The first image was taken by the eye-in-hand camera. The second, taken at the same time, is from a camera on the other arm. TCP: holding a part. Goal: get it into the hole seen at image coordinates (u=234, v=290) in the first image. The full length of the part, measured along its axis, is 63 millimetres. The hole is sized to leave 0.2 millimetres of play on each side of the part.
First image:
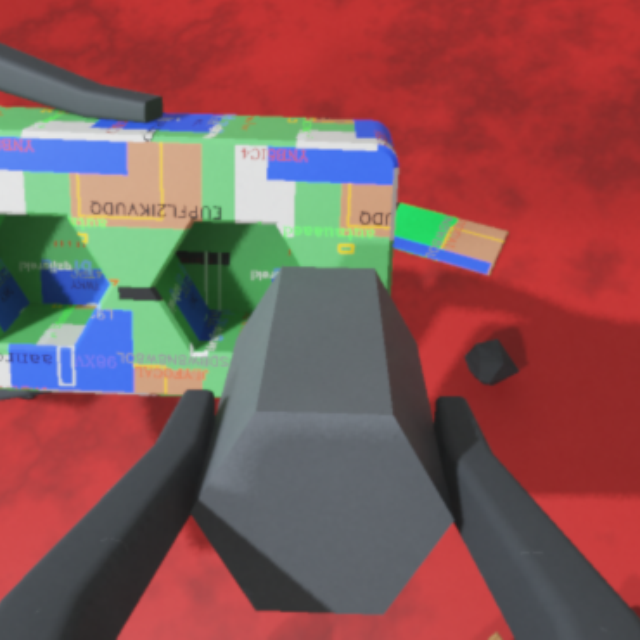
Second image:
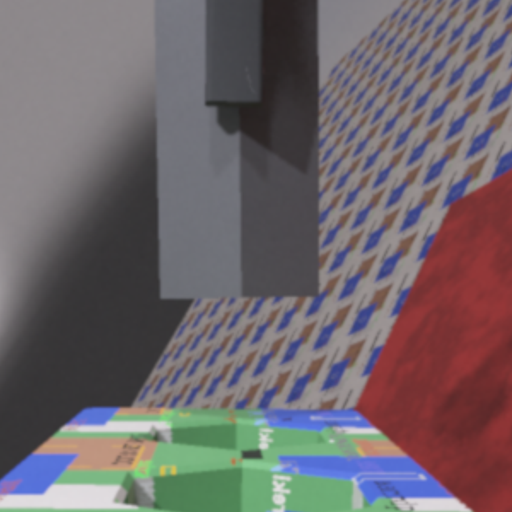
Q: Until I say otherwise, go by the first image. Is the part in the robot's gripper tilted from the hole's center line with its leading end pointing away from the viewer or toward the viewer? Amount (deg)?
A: 1.2° away
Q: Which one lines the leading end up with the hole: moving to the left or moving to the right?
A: Left
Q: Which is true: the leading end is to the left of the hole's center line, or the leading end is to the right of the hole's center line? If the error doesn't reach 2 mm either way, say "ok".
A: Right
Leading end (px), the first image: (326, 341)
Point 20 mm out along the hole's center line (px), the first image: (224, 324)
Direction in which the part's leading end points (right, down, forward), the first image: [0.02, -0.28, 0.96]
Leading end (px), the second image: (238, 297)
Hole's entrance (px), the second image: (238, 432)
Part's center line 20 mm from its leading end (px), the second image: (237, 205)
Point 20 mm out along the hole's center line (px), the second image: (239, 331)
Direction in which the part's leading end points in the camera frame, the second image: [0.01, 0.99, 0.11]
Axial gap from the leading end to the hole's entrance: 26.6 mm
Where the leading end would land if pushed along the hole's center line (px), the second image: (237, 416)
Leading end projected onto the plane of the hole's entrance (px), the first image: (327, 294)
